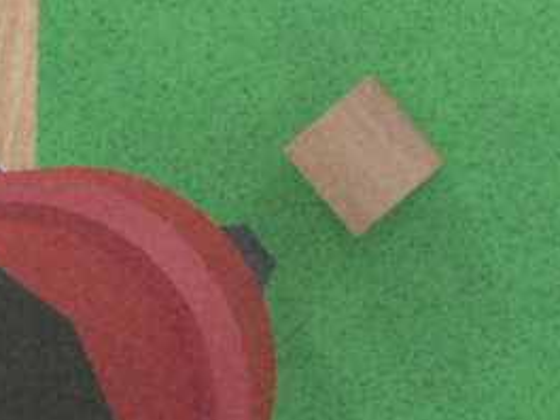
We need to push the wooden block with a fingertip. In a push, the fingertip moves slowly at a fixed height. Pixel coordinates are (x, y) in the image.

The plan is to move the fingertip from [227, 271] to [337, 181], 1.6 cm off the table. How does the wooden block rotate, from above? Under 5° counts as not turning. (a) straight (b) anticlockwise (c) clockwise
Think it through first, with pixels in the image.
In the image, it goes mostly right.
The center of mass is at [367, 154].
The push's line passes through the center of mass.
Pushing right, through the center of mass, slides it with almost no turn.
Answer: a
